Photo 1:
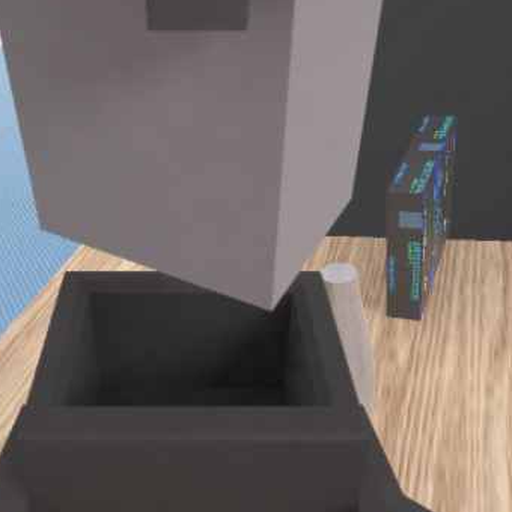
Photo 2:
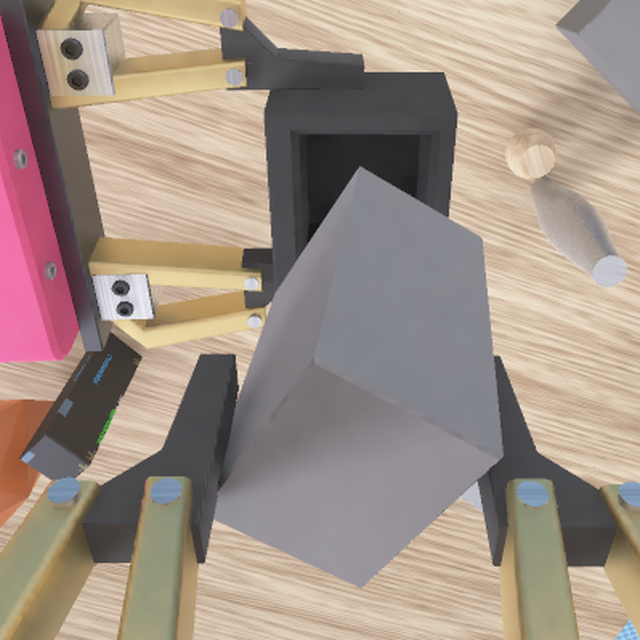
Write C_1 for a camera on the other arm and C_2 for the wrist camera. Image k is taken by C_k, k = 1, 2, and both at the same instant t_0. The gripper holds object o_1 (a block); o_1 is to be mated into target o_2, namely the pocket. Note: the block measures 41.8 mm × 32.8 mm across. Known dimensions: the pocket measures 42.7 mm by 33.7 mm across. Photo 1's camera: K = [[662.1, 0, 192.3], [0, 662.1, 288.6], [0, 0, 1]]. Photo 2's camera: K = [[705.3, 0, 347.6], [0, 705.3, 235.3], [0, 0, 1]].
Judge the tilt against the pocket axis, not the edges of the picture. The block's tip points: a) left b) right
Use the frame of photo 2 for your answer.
b
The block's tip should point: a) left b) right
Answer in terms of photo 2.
a
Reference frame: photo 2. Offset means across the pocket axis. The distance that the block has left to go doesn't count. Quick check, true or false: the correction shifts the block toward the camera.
True
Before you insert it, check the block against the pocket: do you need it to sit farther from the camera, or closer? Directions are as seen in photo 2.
Closer
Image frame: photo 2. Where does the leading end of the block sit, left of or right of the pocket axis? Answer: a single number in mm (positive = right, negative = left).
+2.1
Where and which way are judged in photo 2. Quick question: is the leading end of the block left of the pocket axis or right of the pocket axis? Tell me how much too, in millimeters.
right, 2.1 mm
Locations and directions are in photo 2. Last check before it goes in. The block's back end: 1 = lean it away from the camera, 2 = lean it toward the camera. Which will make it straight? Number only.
1
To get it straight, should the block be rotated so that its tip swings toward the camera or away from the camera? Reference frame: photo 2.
Toward the camera
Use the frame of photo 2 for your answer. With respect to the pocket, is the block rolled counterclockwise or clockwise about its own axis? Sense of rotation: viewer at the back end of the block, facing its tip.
clockwise
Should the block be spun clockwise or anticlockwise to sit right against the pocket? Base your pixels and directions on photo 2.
anticlockwise
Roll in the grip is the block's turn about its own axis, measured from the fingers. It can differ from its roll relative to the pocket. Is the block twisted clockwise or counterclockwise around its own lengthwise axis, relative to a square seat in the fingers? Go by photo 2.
clockwise
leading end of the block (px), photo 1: (199, 216)
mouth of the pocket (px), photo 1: (191, 335)
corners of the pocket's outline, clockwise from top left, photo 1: (88, 284), (293, 284), (319, 398), (62, 398)
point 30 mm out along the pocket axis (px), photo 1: (190, 189)
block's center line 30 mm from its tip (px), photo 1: (196, 38)
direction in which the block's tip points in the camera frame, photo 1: [0.02, 0.76, 0.65]
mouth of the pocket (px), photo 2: (364, 211)
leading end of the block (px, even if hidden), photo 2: (374, 265)
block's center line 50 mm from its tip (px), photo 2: (351, 416)
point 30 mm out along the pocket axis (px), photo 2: (365, 275)
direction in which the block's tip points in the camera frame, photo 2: [0.11, -0.50, 0.86]
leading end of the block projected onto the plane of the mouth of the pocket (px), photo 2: (371, 215)
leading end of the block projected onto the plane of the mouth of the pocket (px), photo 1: (198, 328)
